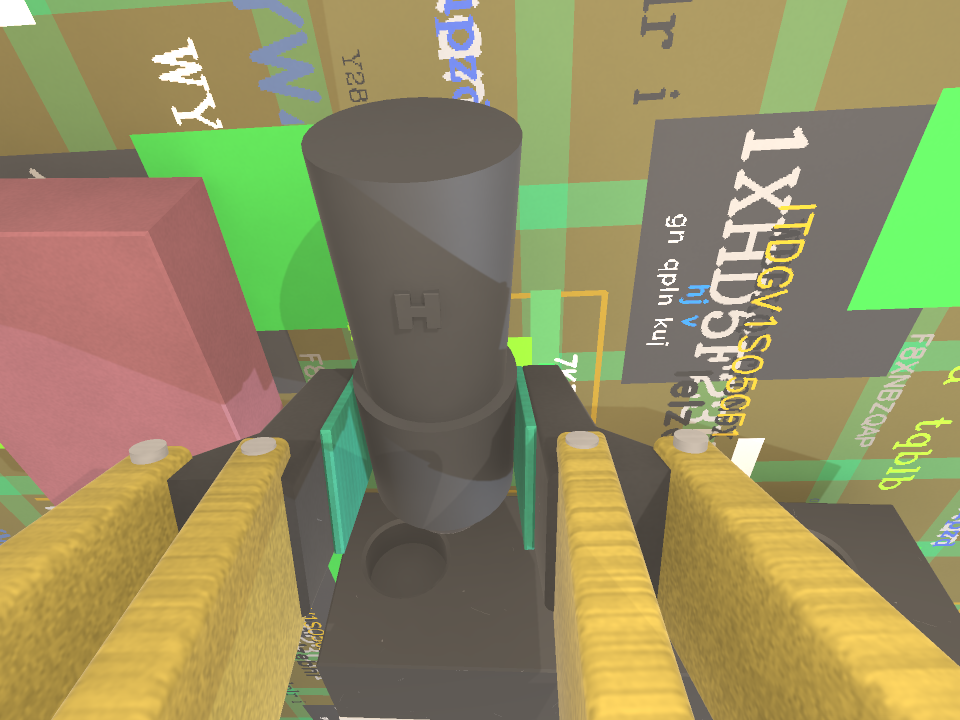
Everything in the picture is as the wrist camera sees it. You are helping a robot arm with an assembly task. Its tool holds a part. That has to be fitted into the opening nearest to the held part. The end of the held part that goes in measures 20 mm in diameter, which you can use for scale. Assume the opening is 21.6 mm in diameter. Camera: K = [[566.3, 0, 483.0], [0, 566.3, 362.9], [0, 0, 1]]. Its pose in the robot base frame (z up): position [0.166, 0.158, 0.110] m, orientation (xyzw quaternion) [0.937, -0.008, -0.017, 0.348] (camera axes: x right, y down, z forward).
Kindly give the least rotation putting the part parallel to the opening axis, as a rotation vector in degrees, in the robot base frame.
[-2, 0, -1]
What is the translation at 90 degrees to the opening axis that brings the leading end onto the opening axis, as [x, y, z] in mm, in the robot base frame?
[-11.6, 0.4, 2.1]
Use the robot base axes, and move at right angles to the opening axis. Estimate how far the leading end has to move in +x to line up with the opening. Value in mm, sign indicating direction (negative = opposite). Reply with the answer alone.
-12
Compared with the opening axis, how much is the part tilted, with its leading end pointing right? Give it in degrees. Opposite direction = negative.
1.1
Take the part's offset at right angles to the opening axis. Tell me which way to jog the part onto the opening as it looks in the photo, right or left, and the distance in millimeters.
Left, 12 millimeters
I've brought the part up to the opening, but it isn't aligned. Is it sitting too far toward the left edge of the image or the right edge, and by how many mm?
The right edge, 12 mm
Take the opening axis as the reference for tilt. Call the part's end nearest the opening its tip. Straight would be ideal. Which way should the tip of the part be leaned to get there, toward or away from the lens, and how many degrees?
Toward the lens, 2.0°
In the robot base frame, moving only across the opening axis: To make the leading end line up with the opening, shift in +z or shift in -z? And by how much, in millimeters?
2 mm +z
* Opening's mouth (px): (406, 555)
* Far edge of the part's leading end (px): (442, 466)
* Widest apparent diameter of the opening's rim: 83 px
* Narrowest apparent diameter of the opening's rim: 72 px
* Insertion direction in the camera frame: [0.00, 0.76, 0.65]
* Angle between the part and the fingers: 66.2°
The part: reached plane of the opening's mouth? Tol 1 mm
No
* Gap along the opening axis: 23 mm
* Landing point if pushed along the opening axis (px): (450, 549)
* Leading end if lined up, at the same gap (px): (398, 504)
